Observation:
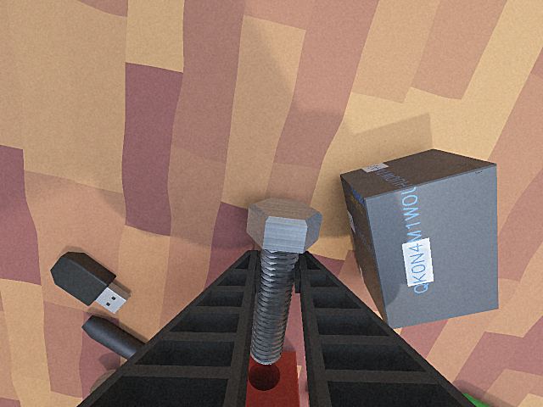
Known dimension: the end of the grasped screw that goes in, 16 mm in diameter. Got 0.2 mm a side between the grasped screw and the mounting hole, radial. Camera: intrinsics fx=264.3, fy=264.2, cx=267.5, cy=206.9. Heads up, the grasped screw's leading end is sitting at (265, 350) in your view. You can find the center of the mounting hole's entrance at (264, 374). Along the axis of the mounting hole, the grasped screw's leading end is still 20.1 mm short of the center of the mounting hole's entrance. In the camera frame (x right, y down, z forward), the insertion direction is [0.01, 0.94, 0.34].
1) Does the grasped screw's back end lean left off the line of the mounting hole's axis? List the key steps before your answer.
Tip at (265, 350)
50 mm back along its center line: (278, 259)
If it were straight, that would be at (263, 259)
The difference has a component of 14.8 px right
At about 2.42 px/mm, that's 14.8 / 2.42 = 6.1 mm
Its back end leans asin(6.1 / 50) = 7° that way, so its tip points left
Answer: no

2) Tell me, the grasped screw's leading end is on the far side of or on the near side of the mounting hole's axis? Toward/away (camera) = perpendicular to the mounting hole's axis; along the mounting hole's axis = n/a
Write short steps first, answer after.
Tip at (265, 350), mounting hole at (264, 374)
Gap along the axis ≈ 20.1 mm
Pushed straight in, it lands at (266, 380)
Its miss has a component of 5.9 px to the near side
Scale that way ≈ 1.86 px/mm
Offset = 5.9 / 1.86 = 3.2 mm
Answer: near side

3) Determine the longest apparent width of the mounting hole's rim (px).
32 px

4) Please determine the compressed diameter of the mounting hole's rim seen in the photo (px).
30 px

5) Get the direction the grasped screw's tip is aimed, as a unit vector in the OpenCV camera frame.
[-0.11, 0.94, 0.34]

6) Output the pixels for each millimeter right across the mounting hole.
1.9
